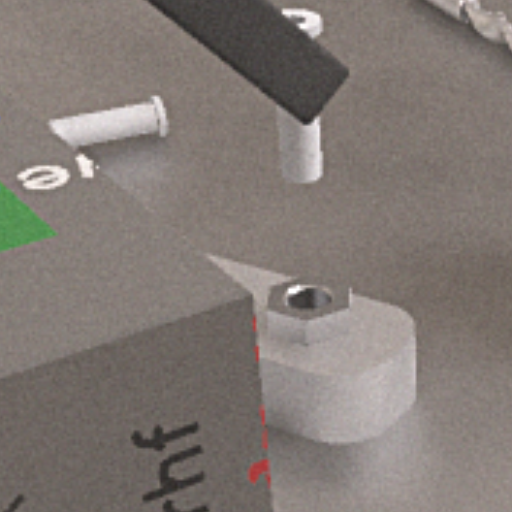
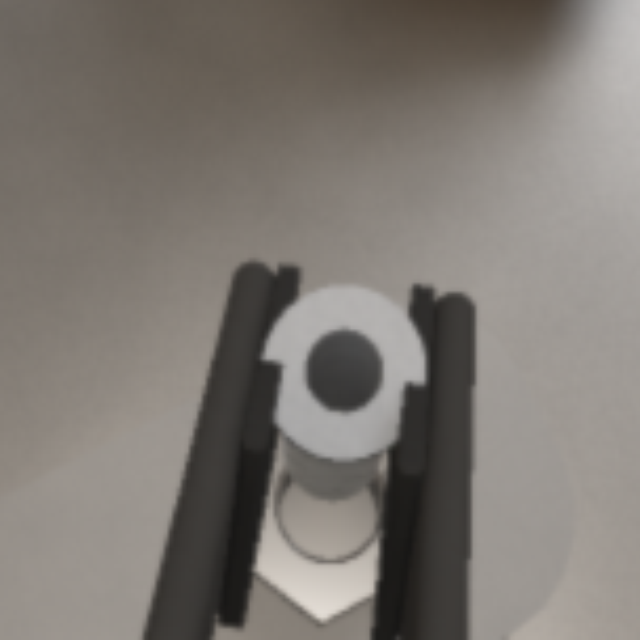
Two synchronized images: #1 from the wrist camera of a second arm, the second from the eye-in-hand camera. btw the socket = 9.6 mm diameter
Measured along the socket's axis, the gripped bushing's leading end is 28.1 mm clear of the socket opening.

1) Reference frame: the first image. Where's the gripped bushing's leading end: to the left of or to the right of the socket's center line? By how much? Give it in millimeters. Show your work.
Tip at [301, 174], socket at [308, 297]
Gap along the axis ≈ 28.1 mm
Pushed straight in, it lands at [309, 295]
Its miss has a component of 1.4 px right
Scale that way ≈ 4.68 px/mm
Offset = 1.4 / 4.68 = 0.3 mm
=> right, 0.3 mm
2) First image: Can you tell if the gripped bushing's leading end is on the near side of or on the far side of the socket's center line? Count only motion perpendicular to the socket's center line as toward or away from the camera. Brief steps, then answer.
Tip at [301, 174], socket at [308, 297]
Gap along the axis ≈ 28.1 mm
Pushed straight in, it lands at [309, 295]
Its miss has a component of 1.5 px to the far side
Scale that way ≈ 2.31 px/mm
Offset = 1.5 / 2.31 = 0.6 mm
=> far side
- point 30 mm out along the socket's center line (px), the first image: [300, 166]
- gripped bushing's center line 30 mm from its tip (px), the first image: [292, 29]
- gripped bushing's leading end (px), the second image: [332, 446]
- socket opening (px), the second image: [330, 501]
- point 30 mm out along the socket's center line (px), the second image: [338, 450]
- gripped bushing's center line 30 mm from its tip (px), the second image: [343, 375]
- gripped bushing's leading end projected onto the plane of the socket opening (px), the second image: [325, 494]
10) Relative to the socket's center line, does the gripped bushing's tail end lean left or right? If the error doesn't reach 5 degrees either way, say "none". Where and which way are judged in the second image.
none
